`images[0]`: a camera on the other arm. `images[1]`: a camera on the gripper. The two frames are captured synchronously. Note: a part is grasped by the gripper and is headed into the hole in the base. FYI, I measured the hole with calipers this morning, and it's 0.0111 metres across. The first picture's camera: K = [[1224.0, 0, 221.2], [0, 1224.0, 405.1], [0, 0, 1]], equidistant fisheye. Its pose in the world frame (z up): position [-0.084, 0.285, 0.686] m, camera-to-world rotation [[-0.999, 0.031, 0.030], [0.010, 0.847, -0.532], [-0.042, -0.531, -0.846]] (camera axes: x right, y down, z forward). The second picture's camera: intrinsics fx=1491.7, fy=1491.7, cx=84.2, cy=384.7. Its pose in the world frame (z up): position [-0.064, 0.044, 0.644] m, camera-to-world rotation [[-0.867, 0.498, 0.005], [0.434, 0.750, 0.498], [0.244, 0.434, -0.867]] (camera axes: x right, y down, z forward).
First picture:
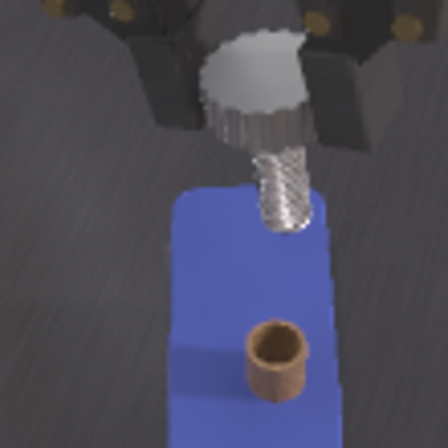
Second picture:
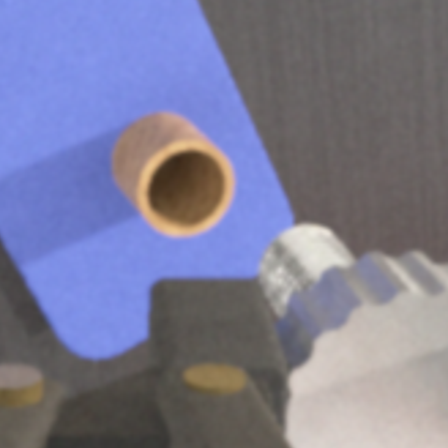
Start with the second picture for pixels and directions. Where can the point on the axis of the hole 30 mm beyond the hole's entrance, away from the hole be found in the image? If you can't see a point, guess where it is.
[264, 271]

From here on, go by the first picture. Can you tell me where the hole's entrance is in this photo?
[276, 344]

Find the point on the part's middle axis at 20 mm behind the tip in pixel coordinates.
[276, 142]

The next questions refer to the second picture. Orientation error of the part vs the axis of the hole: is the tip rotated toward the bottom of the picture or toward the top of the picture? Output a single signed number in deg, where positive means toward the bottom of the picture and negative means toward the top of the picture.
+1

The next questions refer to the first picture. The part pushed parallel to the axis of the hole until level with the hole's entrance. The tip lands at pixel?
[286, 331]

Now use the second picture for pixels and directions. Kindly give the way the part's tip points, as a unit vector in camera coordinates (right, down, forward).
[-0.13, -0.43, 0.90]

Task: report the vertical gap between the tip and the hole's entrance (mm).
39.0

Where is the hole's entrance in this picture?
[186, 189]

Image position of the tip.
[300, 265]

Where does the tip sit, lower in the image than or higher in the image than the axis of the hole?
Higher

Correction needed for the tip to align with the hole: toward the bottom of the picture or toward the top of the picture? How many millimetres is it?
4.2 mm down

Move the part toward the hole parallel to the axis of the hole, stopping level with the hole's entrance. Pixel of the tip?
[191, 158]

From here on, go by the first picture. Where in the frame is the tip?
[286, 216]

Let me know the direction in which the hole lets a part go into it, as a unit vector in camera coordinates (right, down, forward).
[0.04, 0.53, 0.85]

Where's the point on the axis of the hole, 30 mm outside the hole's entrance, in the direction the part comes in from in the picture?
[275, 259]

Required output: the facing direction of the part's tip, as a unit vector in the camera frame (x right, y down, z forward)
[0.14, 0.58, 0.80]

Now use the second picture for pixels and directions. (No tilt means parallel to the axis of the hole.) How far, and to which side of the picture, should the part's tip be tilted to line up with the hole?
7° to the left

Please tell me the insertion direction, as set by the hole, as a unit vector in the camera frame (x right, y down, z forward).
[-0.24, -0.43, 0.87]

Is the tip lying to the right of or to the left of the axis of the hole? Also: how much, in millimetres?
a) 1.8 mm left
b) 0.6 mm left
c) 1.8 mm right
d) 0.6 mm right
d

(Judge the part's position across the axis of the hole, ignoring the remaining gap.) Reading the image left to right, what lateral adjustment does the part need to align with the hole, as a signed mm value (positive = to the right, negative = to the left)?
-0.6 mm

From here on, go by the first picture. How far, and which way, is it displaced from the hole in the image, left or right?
2.3 mm right

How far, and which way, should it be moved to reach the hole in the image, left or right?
2.3 mm left

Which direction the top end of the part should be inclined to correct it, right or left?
It should be inclined to the right.

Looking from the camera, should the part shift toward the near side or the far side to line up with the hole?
Near side
